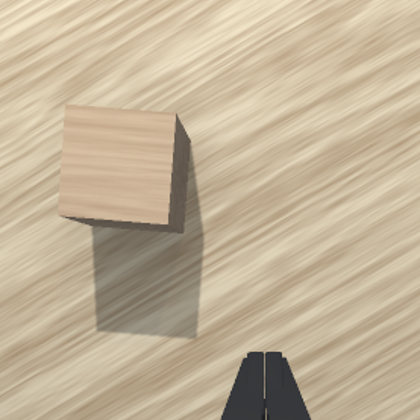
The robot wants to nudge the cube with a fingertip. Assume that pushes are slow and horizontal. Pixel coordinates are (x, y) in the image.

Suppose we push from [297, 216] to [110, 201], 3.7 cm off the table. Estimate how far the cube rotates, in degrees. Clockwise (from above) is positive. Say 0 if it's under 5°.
37
